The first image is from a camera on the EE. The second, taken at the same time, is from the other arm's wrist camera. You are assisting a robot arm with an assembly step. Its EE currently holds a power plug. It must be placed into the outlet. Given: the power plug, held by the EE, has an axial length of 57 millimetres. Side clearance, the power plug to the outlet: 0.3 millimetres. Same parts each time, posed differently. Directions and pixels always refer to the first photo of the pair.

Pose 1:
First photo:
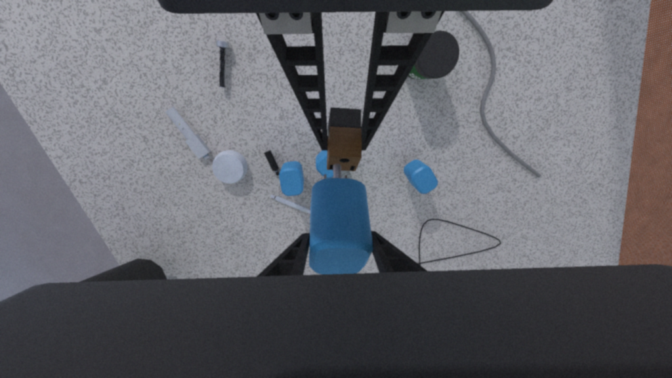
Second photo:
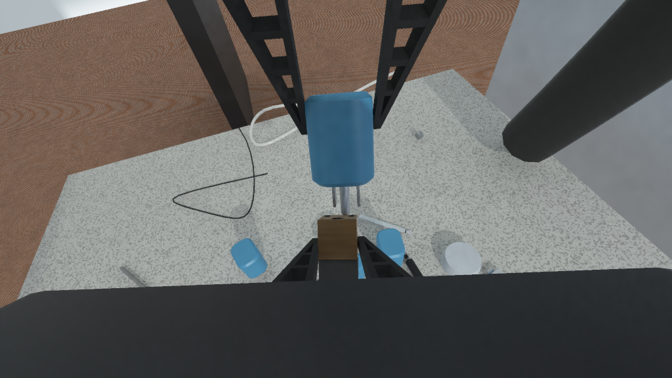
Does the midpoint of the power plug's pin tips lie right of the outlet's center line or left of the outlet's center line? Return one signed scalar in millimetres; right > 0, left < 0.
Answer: -4.3
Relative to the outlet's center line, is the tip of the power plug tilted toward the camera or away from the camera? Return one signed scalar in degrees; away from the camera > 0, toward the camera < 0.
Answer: +19
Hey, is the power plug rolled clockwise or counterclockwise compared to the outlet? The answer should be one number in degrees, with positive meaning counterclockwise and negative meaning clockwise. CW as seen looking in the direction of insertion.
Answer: -1
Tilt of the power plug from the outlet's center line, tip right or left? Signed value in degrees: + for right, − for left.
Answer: -3
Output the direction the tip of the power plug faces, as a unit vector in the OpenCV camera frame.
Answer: [-0.02, -0.80, 0.60]

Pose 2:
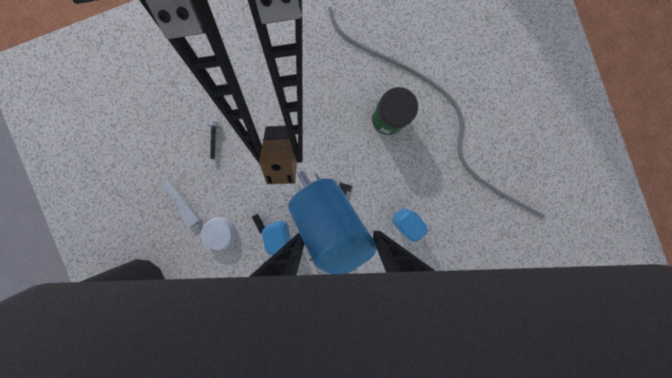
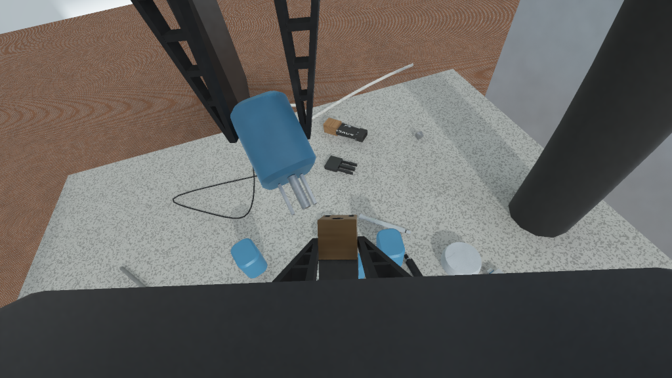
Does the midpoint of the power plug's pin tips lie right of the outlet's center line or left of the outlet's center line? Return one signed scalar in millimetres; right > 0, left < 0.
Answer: +16.3
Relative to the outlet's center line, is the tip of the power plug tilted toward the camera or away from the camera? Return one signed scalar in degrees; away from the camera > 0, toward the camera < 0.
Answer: +5
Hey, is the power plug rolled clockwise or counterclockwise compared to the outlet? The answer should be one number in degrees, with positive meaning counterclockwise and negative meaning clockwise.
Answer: +20
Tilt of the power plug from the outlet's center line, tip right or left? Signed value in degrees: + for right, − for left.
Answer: -24
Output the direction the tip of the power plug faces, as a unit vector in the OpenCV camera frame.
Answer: [-0.44, -0.71, 0.55]
